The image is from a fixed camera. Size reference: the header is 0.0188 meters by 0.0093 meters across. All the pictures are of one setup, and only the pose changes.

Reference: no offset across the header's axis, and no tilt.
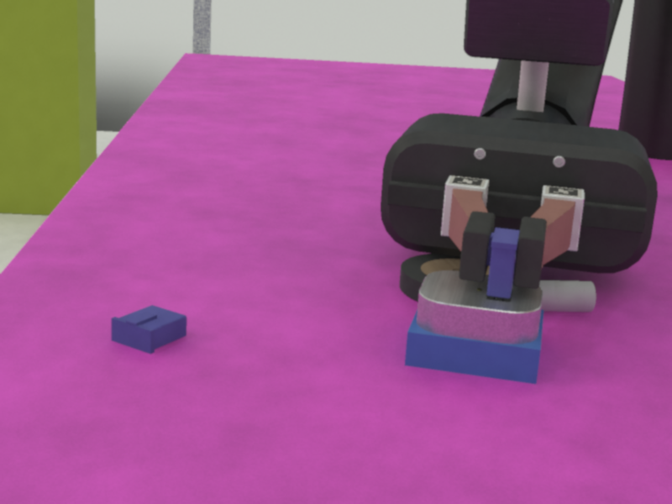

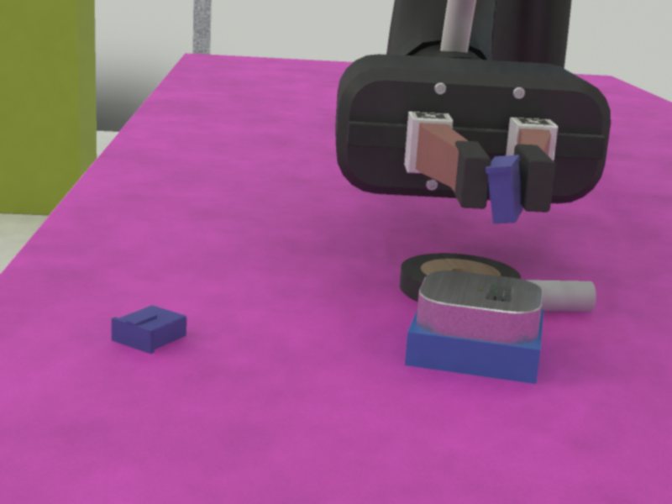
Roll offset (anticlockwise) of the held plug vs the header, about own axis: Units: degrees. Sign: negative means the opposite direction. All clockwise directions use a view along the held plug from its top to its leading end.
-5
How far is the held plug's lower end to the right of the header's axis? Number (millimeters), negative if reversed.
0.0
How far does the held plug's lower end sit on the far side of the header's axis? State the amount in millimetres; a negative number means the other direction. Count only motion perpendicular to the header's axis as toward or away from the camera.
2.8

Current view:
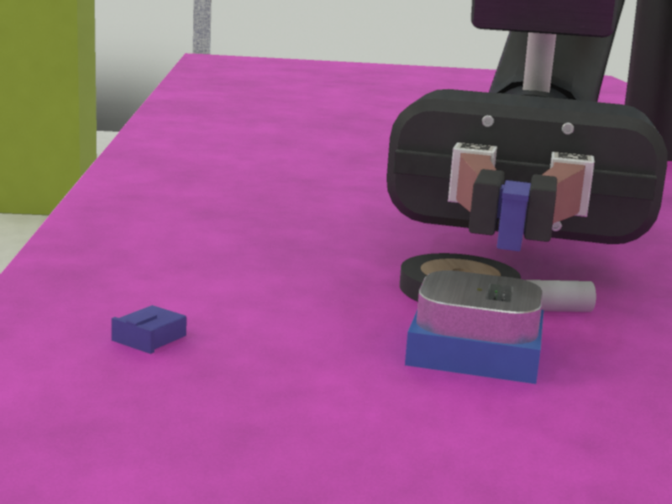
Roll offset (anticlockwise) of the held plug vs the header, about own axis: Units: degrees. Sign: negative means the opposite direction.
0
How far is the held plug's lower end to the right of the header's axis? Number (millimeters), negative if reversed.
1.7
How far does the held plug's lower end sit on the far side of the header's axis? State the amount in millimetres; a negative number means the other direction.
-0.7

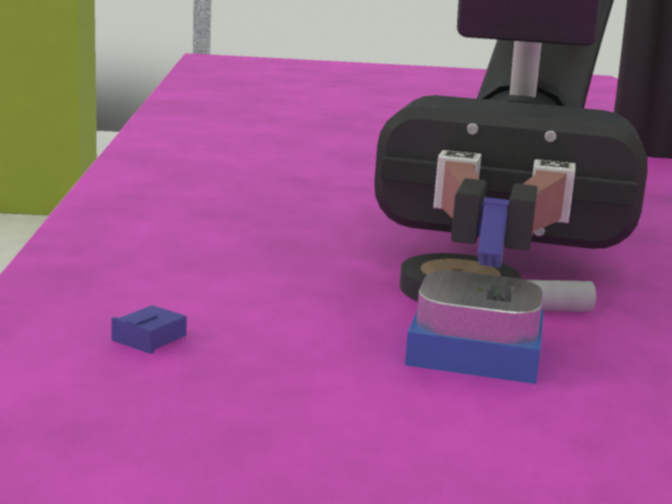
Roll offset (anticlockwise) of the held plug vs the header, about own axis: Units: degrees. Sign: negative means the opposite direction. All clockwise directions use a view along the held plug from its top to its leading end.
0
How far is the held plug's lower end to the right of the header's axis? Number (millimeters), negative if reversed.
-4.9
